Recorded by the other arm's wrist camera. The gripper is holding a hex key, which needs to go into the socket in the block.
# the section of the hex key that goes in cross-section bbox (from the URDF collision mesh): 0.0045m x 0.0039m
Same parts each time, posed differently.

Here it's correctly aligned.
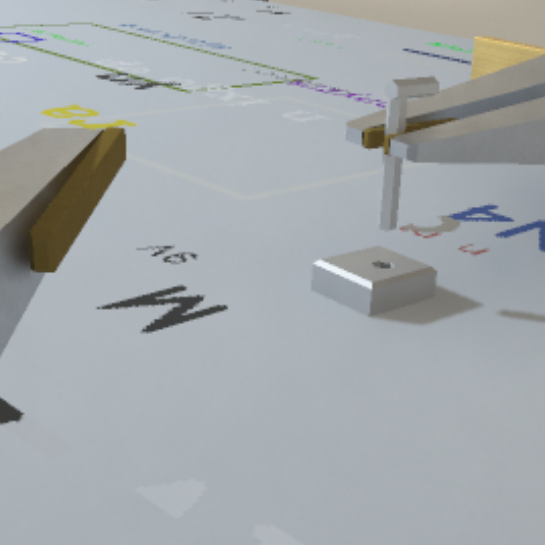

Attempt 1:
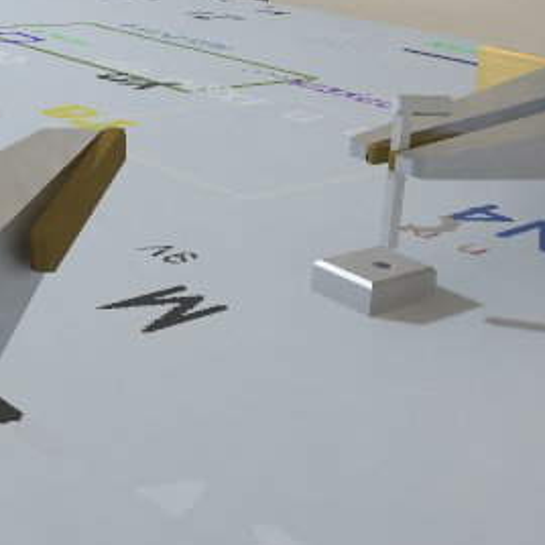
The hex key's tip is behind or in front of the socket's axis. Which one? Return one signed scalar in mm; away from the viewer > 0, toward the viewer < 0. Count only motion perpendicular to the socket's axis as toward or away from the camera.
-5.5

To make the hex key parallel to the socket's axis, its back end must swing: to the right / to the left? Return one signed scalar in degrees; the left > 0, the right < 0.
+2

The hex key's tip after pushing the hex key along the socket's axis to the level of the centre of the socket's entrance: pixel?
(386, 273)

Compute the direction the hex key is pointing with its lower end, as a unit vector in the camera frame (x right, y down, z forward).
[-0.11, 0.98, 0.14]

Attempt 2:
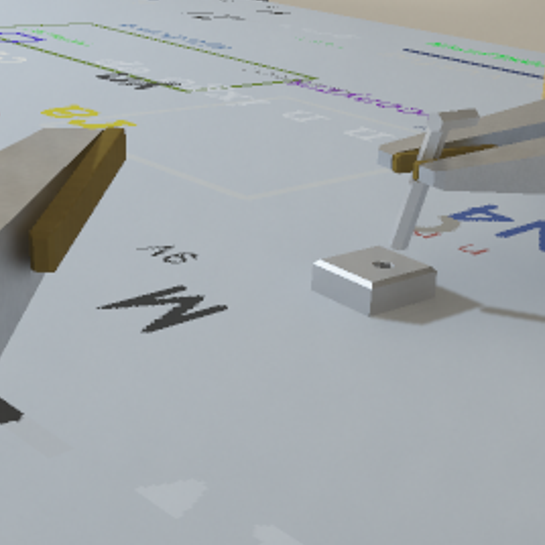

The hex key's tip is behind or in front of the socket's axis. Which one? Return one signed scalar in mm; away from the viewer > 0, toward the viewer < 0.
+0.3

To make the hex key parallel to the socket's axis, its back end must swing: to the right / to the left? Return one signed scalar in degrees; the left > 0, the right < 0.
+13

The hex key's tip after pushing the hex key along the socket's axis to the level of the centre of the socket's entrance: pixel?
(395, 265)

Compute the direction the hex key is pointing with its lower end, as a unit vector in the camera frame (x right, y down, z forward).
[-0.30, 0.90, 0.33]

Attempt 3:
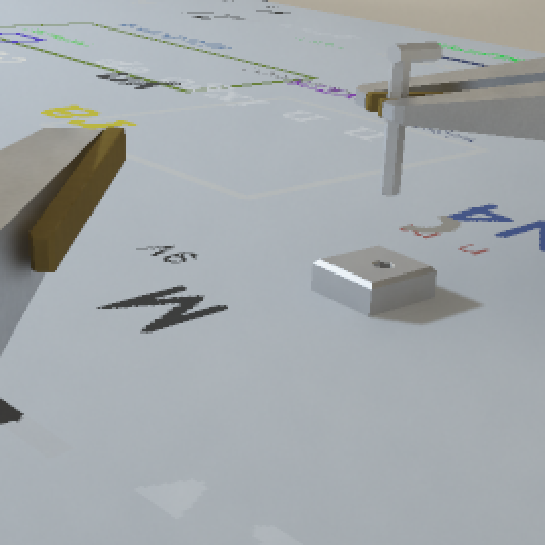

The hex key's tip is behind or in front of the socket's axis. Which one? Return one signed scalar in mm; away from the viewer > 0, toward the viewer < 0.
0.0

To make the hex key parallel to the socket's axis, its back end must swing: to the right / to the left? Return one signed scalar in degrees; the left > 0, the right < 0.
0

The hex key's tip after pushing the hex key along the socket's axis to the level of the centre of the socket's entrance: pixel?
(383, 264)

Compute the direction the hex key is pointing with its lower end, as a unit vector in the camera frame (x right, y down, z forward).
[-0.08, 0.98, 0.17]

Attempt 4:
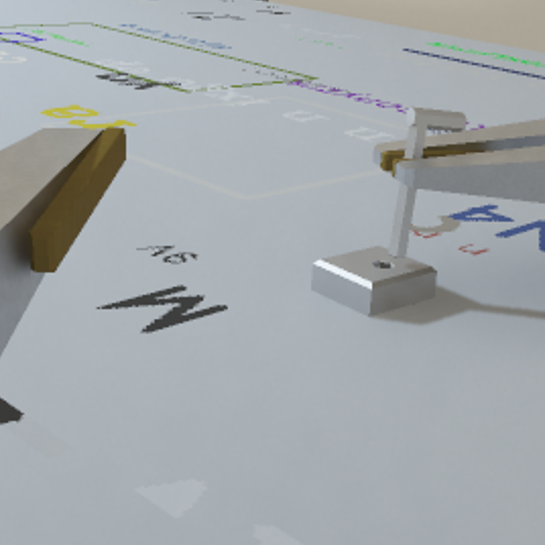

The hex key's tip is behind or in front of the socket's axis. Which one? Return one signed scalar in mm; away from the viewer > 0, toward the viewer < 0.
+0.8

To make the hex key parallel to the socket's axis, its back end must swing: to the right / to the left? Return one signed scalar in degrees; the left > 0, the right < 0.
+4

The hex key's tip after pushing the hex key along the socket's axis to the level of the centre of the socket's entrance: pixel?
(396, 264)

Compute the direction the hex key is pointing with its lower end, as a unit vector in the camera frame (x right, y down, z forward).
[-0.16, 0.98, 0.08]

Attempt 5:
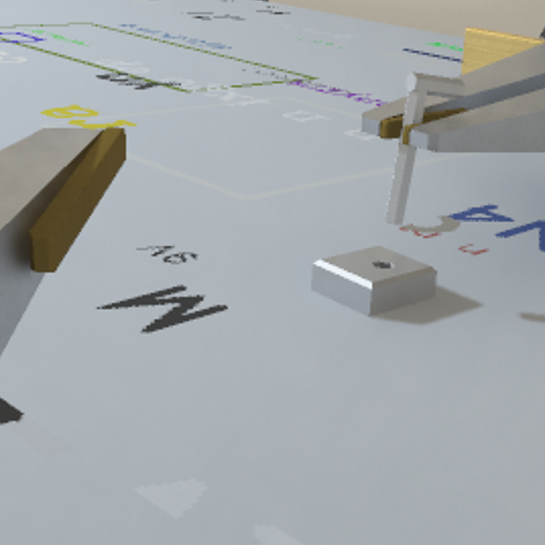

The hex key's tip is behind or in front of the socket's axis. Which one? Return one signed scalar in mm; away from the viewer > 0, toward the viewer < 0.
-0.4

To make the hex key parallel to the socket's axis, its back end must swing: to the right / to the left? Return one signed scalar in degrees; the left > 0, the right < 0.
+6

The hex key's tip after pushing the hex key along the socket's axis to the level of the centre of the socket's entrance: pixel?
(389, 265)

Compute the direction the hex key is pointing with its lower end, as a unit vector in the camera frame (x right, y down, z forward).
[-0.18, 0.98, 0.07]

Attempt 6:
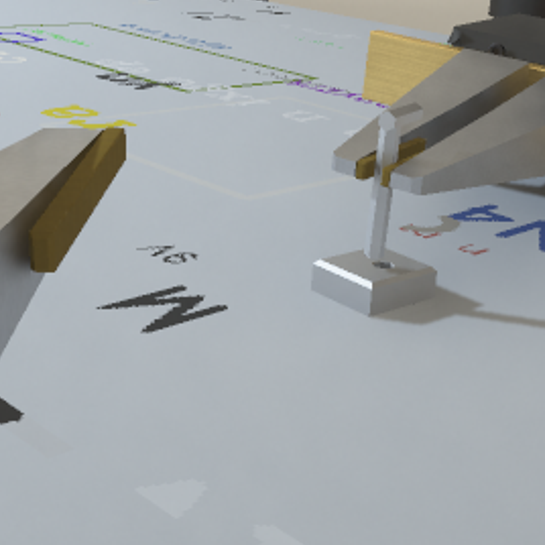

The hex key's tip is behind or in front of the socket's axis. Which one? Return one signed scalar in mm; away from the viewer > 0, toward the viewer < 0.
-2.3

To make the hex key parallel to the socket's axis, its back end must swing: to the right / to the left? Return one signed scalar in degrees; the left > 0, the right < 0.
+3

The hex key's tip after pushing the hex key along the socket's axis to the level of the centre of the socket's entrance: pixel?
(372, 267)

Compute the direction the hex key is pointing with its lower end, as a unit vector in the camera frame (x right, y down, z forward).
[-0.13, 0.97, 0.21]

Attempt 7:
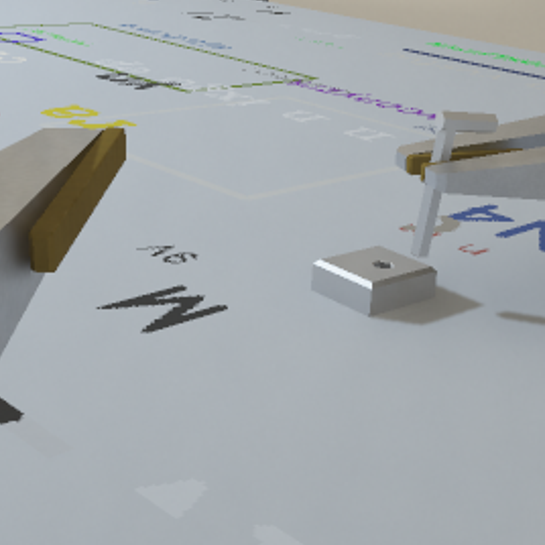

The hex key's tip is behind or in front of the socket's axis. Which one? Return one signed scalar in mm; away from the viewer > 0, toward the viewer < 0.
-1.9

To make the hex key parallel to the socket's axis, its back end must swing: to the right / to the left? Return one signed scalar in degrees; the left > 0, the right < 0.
+7

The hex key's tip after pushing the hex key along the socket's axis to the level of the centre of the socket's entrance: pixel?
(417, 270)

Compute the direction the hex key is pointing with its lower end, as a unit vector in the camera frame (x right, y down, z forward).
[-0.19, 0.94, 0.27]
